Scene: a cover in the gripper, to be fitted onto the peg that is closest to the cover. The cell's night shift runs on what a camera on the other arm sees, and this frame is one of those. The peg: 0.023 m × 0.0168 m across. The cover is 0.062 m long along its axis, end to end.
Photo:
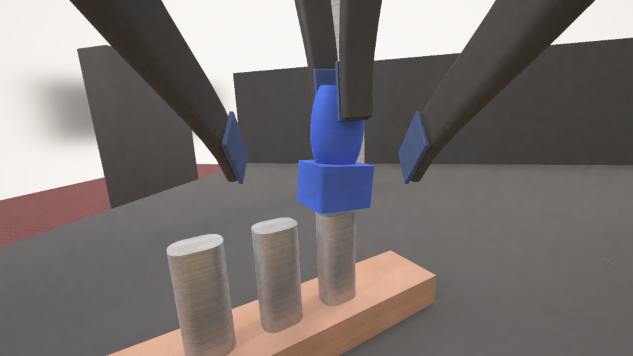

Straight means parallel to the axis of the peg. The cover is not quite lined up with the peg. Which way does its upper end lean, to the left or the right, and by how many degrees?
To the right, 5°

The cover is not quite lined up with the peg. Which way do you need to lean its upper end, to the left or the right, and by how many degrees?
To the left, 5°

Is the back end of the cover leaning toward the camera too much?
No

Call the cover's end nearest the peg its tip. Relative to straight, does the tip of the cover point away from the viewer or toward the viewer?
toward

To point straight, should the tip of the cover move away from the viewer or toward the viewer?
away

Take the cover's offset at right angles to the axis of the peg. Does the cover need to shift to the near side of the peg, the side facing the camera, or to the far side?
far

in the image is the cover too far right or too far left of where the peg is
too far left
